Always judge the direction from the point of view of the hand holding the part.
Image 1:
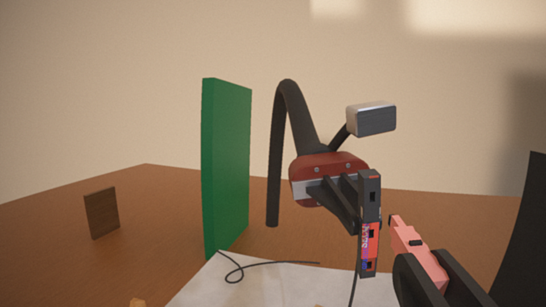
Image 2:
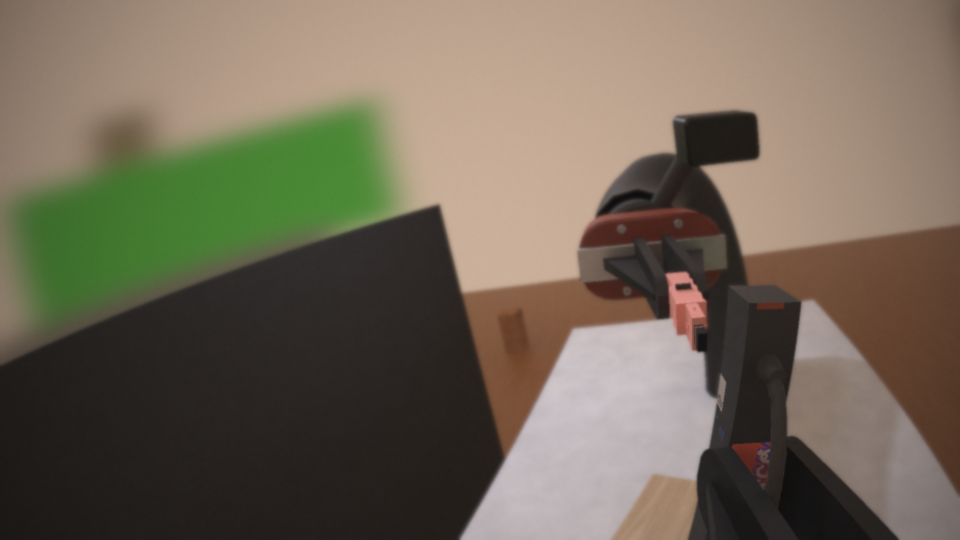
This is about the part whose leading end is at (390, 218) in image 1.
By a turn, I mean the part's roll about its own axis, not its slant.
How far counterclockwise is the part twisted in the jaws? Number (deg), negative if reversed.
0
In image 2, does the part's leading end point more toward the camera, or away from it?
Toward
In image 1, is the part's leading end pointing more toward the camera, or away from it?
Away
